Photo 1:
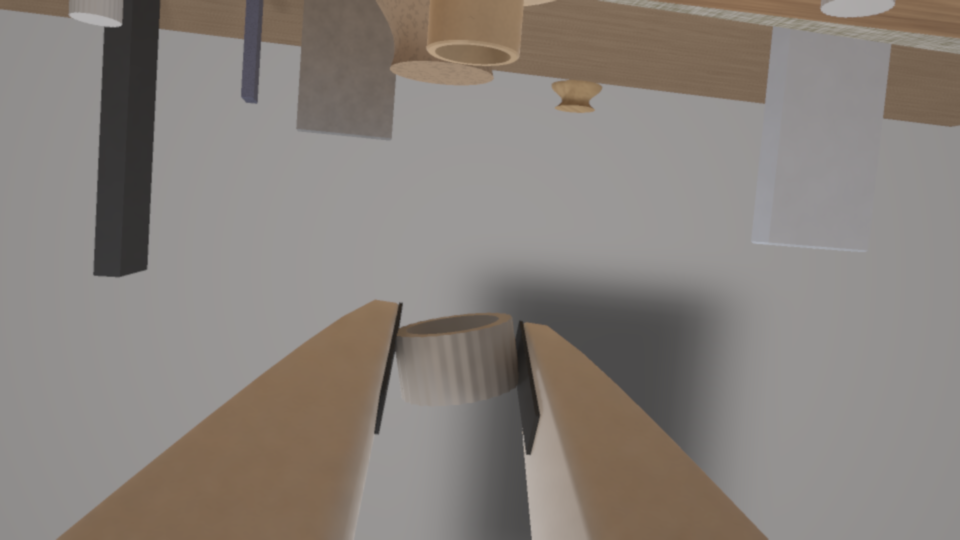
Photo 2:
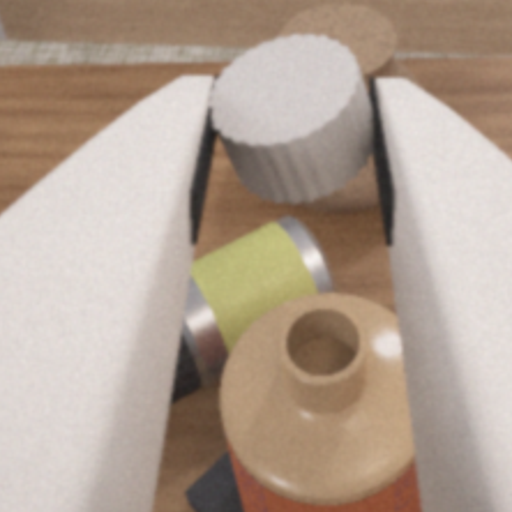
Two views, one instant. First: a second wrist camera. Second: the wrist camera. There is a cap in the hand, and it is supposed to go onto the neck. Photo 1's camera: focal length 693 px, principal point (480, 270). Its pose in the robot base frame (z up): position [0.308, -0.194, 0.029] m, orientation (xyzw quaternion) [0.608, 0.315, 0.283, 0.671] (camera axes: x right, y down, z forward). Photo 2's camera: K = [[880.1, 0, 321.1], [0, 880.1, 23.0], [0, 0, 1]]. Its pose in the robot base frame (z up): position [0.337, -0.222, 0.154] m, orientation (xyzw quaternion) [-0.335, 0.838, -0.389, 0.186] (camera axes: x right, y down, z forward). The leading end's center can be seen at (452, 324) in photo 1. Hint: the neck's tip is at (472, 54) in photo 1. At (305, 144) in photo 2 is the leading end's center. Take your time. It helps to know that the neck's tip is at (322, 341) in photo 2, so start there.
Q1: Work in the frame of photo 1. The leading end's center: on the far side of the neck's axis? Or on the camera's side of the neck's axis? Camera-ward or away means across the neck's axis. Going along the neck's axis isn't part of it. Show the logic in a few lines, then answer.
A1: Photo 1: leading end at (452, 324), neck at (472, 54)
Photo 2: leading end at (305, 144), neck at (322, 341)
Let g be the gap along the axis, d the offset away from photo 1's camera, and s the offset to the right in photo 1
s ≈ 0.0 mm
In photo 1 it looks 52.2 mm out along the axis: 0.97 g + 0.24 d = 52.2
In photo 2 it looks 30.4 mm out along the axis: 0.52 g + 0.85 d + 0.02 s = 30.4
Solving: g = 53.0 mm, d = 3.4 mm
Final answer: far side
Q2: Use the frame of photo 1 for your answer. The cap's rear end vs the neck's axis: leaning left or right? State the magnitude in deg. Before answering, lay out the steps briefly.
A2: Leading end at (452, 324)
10 mm back along its center line: (458, 372)
If it were straight, that would be at (448, 372)
The difference has a component of 10.1 px right
At about 4.92 px/mm, that's 10.1 / 4.92 = 2.1 mm
Its rear end leans asin(2.1 / 10) = 12° that way, so its leading end points left
Final answer: right, 12 deg
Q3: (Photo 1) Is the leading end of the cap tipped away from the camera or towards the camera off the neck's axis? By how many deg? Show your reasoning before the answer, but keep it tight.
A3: If it were straight, the cap would be seen about 98° from end-on
It's seen about 99° from end-on
Its rear end leans 99 - 98 = 1° away from the camera, so its leading end points towards the camera
Final answer: towards, 1 deg
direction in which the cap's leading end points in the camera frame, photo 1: [-0.13, -0.99, -0.08]
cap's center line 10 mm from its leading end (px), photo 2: (288, 101)
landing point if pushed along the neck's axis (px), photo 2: (321, 326)
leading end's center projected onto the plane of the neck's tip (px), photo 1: (472, 59)
